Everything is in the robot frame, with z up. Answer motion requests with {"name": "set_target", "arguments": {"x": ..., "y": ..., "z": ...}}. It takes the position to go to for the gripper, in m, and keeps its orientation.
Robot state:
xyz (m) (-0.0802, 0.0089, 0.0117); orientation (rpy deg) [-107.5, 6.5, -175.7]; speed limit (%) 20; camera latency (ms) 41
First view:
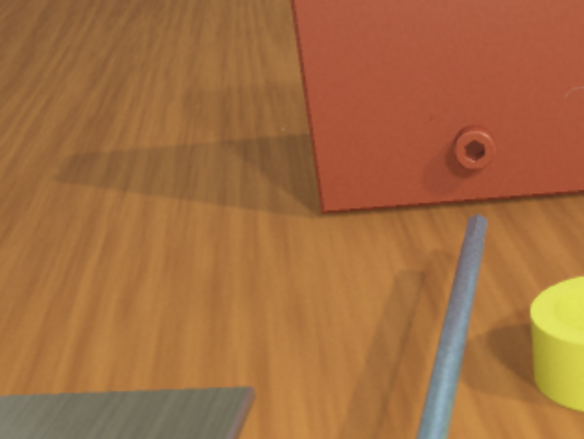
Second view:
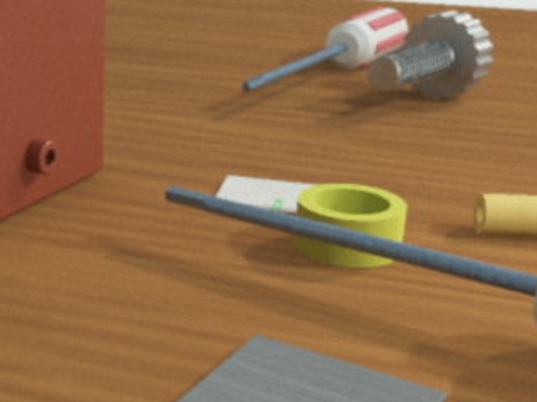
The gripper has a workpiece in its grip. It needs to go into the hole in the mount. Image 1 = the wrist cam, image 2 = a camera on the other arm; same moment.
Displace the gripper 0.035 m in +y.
{"name": "set_target", "arguments": {"x": -0.0802, "y": 0.0439, "z": 0.0117}}
